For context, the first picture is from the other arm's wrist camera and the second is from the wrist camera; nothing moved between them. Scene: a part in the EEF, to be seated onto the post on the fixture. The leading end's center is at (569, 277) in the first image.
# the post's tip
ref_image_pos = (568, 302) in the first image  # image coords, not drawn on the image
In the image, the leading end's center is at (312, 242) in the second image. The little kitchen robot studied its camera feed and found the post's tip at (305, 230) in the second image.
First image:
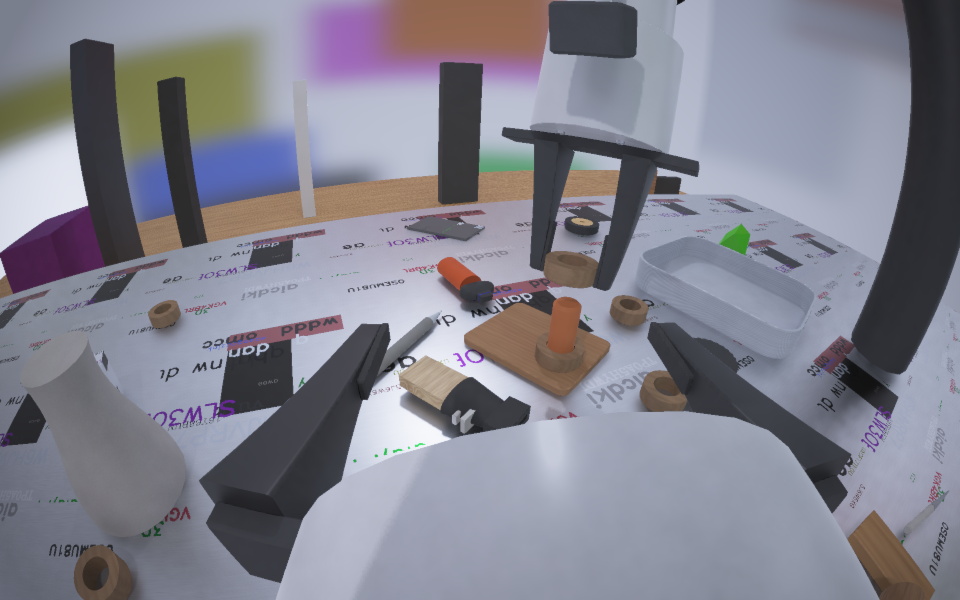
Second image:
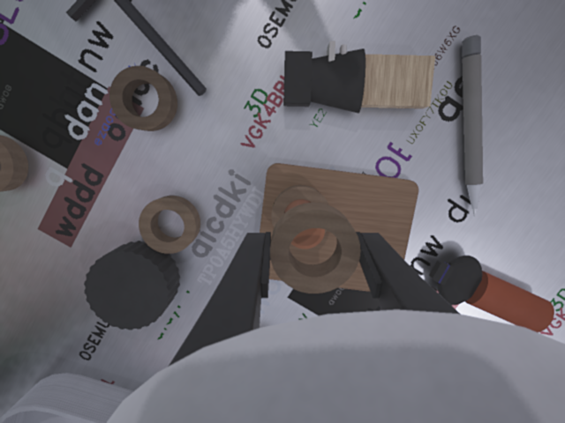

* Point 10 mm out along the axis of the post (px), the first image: (570, 287)
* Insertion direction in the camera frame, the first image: [-0.04, 0.87, 0.49]
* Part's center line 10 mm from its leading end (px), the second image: (314, 252)
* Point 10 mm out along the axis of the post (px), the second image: (307, 236)
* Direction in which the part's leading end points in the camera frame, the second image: [0.00, -0.26, 0.96]
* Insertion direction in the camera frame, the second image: [0.00, -0.18, 0.98]
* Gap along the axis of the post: 17 mm
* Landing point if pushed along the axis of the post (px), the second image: (309, 231)
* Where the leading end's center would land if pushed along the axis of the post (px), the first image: (565, 301)
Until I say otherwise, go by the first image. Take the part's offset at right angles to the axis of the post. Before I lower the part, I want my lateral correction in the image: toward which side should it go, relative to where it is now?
The right.
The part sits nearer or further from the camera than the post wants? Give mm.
Further, 1 mm.
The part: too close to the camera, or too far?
Too far
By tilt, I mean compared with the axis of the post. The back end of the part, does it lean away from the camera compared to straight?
Yes
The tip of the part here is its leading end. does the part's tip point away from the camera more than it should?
no
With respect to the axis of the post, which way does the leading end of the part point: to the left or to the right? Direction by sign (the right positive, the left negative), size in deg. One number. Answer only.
-2
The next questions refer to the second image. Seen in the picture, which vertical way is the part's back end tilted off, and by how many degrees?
Down, 5°
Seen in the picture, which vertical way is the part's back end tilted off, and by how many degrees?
Down, 5°
